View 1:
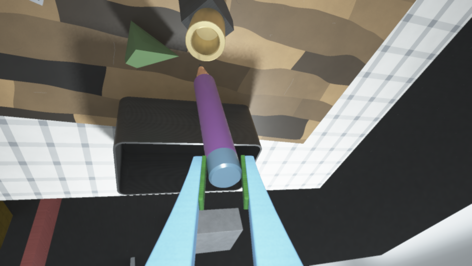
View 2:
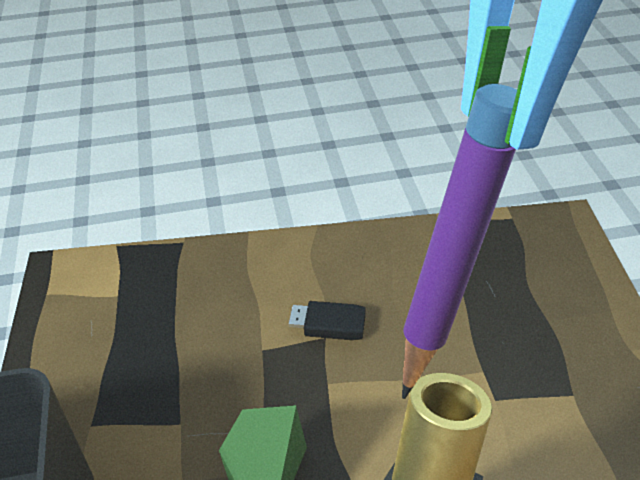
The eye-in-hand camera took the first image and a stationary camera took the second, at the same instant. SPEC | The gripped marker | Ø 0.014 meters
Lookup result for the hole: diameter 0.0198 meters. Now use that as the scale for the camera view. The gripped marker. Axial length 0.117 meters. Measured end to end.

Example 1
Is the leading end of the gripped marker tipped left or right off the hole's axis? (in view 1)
left
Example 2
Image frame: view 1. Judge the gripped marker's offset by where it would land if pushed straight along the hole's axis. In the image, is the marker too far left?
Yes
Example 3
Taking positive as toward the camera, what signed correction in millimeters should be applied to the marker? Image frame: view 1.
+17 mm
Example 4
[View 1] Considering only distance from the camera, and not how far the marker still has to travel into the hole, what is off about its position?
It is too far from the camera
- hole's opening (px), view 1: (205,41)
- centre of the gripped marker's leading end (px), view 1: (200,64)
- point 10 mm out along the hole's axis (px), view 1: (204,46)
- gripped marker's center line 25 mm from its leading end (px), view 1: (203,79)
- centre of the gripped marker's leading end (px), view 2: (403,397)
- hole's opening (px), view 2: (451,399)
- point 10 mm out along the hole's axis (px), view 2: (456,377)
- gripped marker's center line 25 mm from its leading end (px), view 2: (420,348)
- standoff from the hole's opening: 1 mm
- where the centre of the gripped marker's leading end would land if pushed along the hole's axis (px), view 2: (403,400)
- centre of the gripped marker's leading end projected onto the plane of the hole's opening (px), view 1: (200,64)
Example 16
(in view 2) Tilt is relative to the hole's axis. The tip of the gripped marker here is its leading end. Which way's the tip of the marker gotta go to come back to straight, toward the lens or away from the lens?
Toward
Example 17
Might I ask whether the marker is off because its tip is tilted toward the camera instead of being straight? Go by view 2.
No
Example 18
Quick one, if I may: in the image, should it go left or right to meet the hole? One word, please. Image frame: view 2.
right
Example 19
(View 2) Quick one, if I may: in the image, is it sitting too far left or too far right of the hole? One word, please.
left
